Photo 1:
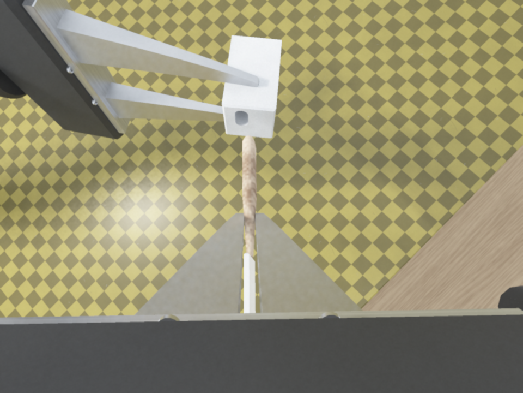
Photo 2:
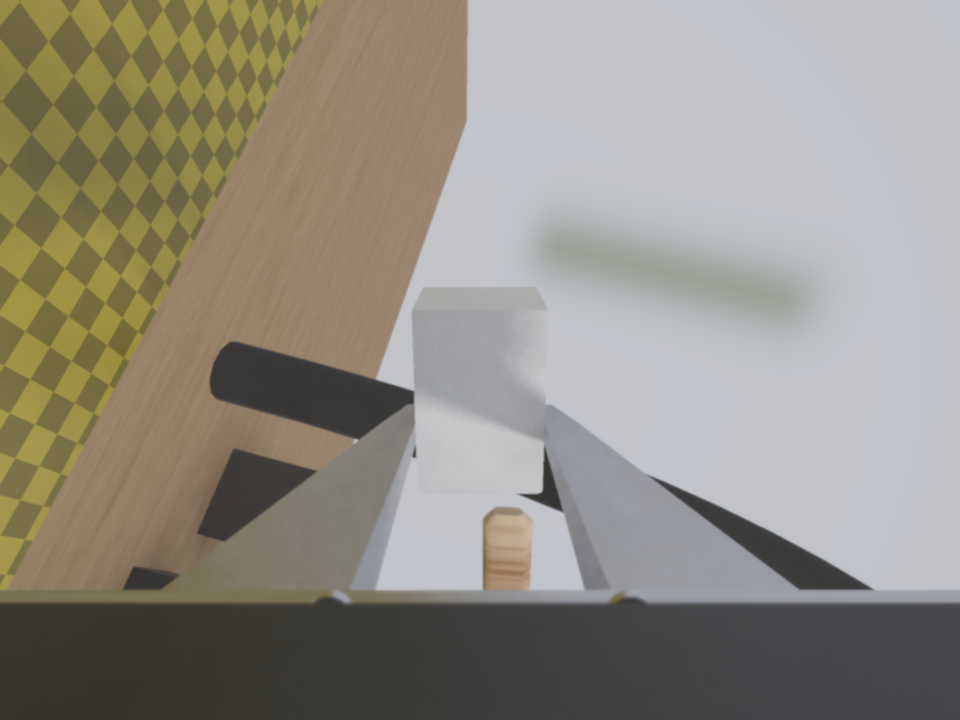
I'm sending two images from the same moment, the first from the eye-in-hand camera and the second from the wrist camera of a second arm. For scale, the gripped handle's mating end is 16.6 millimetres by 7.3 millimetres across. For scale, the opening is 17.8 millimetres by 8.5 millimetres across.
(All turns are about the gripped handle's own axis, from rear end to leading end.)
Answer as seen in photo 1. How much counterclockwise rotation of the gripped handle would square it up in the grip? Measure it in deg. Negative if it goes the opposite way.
-6
